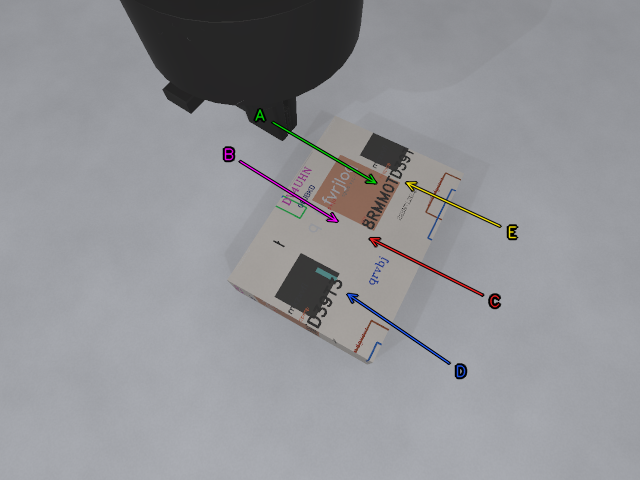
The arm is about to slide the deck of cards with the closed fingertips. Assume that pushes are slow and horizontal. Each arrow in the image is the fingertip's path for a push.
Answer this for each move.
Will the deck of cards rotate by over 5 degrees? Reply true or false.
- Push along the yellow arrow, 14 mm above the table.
true
